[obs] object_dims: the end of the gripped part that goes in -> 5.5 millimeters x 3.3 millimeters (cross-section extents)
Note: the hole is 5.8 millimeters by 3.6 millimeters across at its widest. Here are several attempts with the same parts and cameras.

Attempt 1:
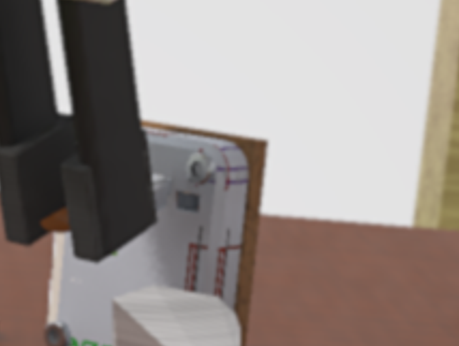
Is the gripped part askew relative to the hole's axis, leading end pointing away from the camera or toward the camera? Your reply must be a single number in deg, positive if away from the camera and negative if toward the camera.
7
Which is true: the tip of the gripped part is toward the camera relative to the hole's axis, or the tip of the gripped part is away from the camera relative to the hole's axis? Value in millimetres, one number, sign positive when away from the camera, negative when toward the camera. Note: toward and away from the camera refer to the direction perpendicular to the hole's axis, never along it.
4.0
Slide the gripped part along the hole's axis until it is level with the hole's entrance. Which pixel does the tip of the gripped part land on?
[171, 183]

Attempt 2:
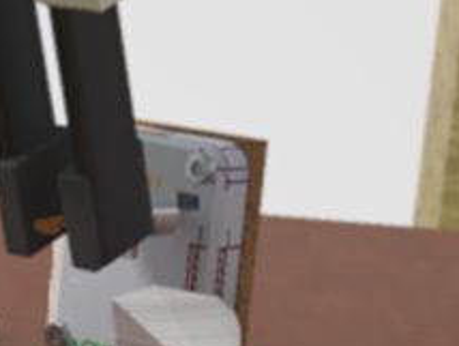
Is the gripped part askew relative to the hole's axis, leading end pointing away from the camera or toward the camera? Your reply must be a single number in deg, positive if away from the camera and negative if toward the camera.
0
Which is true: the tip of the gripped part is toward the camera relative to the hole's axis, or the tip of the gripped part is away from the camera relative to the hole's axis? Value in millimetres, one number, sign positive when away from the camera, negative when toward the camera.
2.1
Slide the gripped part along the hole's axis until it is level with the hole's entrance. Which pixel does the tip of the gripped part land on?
[180, 215]

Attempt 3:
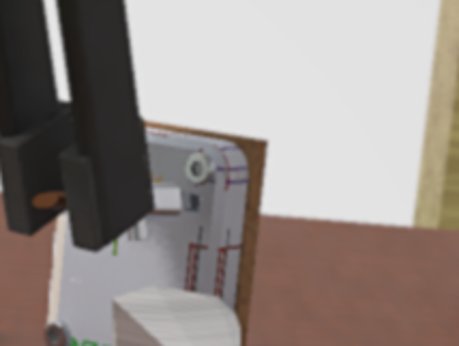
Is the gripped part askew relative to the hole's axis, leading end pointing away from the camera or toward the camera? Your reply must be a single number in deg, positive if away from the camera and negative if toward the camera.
-2
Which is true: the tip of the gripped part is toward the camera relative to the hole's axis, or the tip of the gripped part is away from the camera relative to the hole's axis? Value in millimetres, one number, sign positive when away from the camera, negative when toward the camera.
-1.2
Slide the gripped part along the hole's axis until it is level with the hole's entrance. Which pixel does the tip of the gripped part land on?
[192, 201]

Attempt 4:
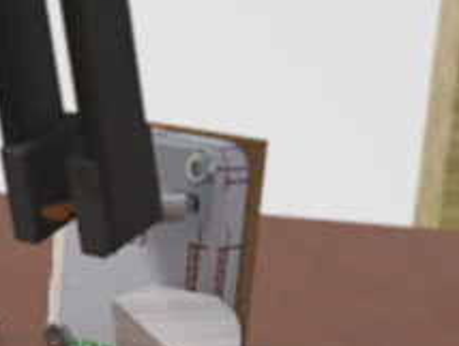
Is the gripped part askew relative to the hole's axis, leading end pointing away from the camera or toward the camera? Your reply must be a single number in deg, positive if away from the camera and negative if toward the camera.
0
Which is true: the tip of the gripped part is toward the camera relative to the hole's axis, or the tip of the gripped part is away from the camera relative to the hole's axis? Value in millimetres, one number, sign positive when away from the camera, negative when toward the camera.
0.0
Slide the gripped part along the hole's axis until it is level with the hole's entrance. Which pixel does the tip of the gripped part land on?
[187, 202]

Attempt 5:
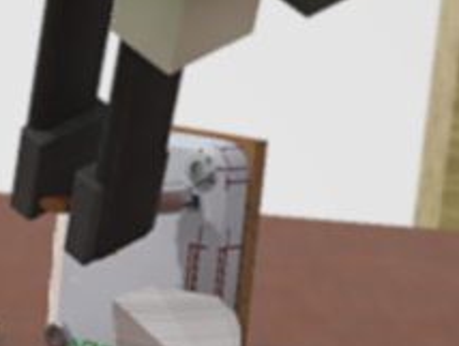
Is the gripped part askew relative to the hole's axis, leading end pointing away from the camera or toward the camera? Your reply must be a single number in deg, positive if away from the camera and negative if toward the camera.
0
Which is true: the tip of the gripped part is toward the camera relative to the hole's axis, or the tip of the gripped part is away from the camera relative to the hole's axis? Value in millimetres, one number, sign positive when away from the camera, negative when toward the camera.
-0.4
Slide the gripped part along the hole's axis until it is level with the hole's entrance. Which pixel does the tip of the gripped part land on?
[188, 191]

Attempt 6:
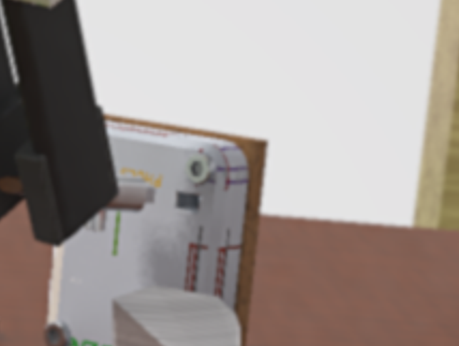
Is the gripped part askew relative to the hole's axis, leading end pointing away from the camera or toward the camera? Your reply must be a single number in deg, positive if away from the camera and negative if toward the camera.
0
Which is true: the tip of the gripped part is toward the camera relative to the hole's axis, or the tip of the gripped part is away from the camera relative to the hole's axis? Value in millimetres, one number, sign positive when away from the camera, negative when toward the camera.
-1.3
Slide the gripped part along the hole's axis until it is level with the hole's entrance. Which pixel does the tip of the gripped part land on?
[191, 190]

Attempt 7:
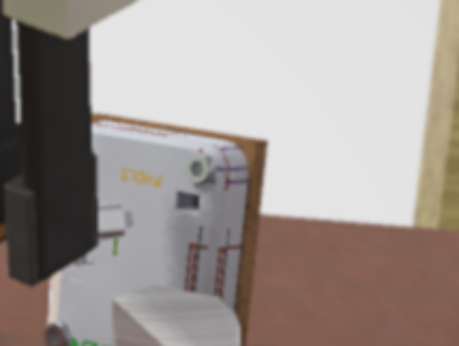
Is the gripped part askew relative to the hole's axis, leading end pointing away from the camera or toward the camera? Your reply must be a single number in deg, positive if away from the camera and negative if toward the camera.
2
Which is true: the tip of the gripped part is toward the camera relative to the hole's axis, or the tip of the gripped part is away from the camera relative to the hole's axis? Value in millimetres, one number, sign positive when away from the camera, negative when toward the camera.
0.6
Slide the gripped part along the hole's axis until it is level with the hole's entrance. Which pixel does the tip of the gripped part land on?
[186, 214]

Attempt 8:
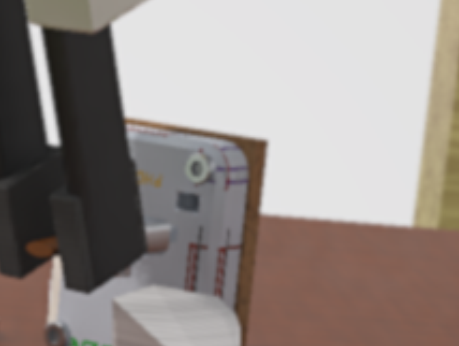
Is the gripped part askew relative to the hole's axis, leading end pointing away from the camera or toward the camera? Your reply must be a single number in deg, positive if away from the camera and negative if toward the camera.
0
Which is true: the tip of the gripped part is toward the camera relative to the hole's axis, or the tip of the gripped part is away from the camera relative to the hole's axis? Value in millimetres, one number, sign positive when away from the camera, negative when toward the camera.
1.4
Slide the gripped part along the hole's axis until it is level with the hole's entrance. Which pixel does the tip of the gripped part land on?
[184, 230]
